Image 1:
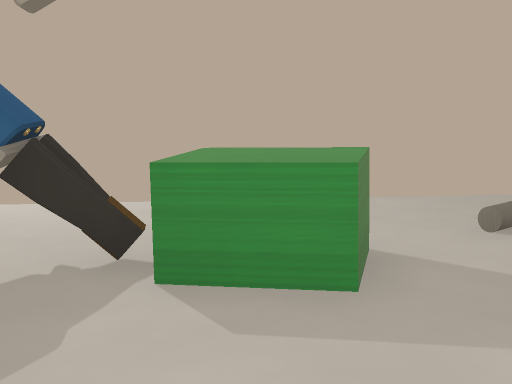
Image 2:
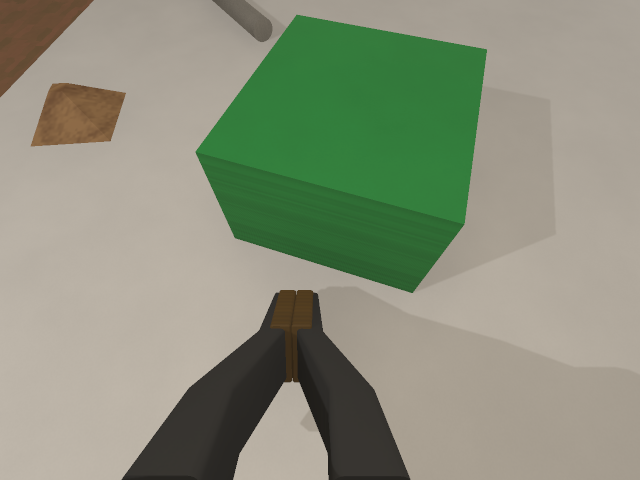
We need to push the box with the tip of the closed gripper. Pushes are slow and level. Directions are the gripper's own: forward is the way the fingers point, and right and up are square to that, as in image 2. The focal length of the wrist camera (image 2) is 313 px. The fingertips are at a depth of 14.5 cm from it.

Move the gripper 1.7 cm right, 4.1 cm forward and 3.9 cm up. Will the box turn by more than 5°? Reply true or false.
false

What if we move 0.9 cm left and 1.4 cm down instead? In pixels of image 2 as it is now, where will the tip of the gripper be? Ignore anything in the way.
(277, 340)

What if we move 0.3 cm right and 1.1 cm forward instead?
(304, 303)

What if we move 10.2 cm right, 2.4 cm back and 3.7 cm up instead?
(577, 259)

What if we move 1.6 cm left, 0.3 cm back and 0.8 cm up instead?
(261, 302)
